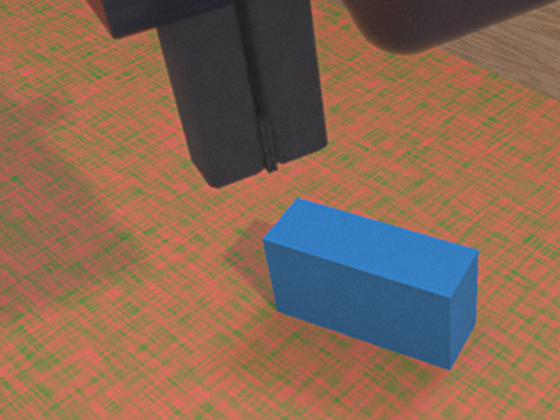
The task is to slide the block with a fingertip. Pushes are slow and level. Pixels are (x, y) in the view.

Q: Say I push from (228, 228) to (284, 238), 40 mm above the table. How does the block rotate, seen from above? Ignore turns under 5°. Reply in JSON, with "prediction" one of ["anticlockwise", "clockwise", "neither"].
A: {"prediction": "neither"}
